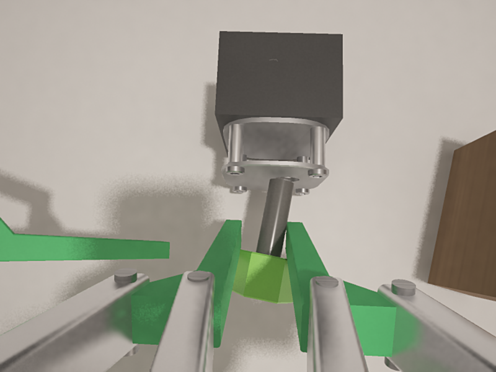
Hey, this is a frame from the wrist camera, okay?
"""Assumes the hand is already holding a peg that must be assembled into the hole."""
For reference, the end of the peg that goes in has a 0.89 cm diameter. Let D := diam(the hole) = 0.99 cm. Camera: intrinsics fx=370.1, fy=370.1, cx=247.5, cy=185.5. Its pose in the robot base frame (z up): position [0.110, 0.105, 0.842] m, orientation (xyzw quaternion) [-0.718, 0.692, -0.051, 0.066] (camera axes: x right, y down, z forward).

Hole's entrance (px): [286, 179]
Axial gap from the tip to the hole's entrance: 2 mm
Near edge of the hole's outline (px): [286, 177]
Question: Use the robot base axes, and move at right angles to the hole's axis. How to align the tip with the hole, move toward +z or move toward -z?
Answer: -z
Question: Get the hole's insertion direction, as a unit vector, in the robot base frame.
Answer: [1.00, 0.00, 0.00]
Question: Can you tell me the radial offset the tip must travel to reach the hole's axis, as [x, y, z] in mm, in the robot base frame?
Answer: [0.0, -2.0, -6.9]
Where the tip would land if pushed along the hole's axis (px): [282, 175]
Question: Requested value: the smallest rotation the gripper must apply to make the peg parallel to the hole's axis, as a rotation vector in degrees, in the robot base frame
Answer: [0, 0, 9]
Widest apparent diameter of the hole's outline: 26 px
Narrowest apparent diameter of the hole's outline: 5 px
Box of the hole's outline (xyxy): [273, 177, 299, 181]
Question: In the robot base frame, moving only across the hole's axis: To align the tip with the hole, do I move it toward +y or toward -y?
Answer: -y
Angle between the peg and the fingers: 71 degrees
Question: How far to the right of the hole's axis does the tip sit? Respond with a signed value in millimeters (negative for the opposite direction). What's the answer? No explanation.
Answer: -1
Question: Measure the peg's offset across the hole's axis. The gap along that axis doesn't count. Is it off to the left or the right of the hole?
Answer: left
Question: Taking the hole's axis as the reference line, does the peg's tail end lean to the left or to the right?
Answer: Left
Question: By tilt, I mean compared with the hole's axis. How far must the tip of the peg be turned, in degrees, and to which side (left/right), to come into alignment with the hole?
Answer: 9 degrees, left
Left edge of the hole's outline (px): [273, 179]
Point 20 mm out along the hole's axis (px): [284, 233]
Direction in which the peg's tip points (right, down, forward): [0.20, -0.97, 0.16]
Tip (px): [282, 181]
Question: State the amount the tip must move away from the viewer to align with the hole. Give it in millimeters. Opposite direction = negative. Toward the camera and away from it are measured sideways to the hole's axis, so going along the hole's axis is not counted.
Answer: 7
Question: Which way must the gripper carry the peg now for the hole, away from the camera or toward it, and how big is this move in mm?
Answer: Away from the camera, 7 mm.
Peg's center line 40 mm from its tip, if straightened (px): [279, 297]
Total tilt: 9 degrees
